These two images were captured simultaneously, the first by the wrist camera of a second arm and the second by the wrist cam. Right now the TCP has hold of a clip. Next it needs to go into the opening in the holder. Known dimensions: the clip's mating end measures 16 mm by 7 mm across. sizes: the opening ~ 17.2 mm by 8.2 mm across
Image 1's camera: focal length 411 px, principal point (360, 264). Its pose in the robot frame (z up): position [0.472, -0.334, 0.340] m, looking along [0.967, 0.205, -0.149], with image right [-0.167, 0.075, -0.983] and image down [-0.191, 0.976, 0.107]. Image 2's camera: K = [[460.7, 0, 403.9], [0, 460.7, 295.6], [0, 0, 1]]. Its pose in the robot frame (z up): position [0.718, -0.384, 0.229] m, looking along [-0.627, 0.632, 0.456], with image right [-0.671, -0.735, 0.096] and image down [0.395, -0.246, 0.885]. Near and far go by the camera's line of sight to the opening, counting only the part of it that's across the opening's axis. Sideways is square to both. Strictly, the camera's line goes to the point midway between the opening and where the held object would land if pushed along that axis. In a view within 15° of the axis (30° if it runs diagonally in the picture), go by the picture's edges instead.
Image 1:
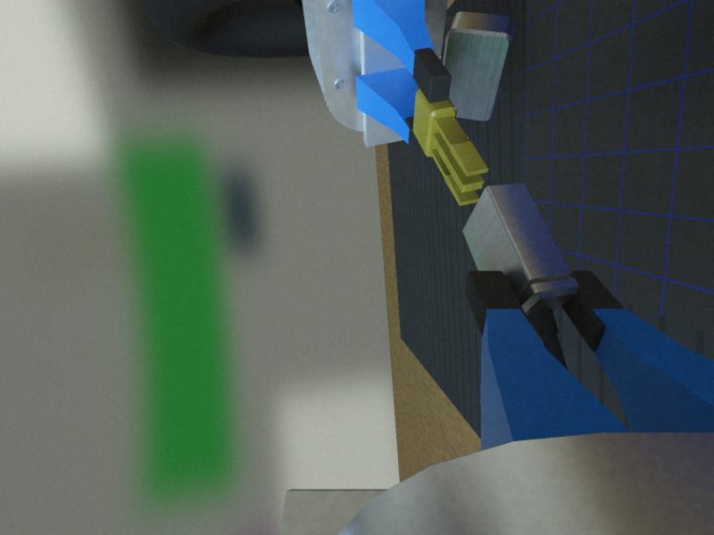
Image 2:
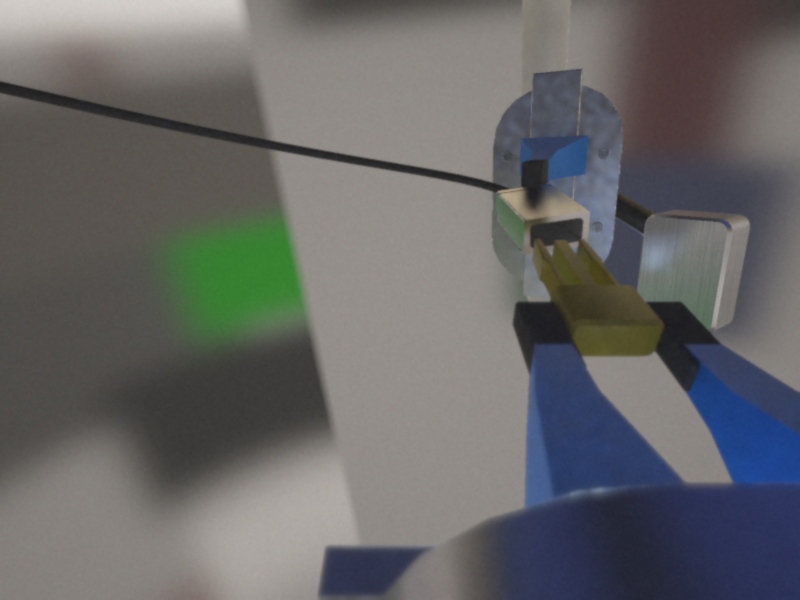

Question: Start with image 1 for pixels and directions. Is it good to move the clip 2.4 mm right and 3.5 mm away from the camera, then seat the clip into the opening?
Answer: Not yet. That move goes the wrong way. Swing the clip's back end 5° right and 4° towards the camera, pivoting on its tip. Roll it 7° counterclockwise, as seen from its back end. Shift the clip 2.4 mm right and 3.5 mm towards the camera. Then push it straight in.
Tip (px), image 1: (473, 187)
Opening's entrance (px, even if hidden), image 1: (492, 209)
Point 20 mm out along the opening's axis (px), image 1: (469, 160)
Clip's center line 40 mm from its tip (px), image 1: (430, 115)
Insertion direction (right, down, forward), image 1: [0.20, 0.85, -0.50]
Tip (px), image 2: (557, 249)
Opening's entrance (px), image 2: (556, 233)
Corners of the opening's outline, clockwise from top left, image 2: (530, 225), (583, 217), (582, 241), (529, 249)
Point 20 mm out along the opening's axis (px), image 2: (583, 258)
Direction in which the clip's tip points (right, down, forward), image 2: [0.01, -0.52, 0.85]
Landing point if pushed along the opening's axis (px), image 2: (543, 235)
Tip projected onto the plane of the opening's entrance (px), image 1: (486, 218)

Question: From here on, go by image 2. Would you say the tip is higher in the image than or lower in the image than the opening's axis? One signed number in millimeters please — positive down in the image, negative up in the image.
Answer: 3.2

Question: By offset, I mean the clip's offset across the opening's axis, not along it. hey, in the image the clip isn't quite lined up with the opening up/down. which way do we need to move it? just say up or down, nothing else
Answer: up
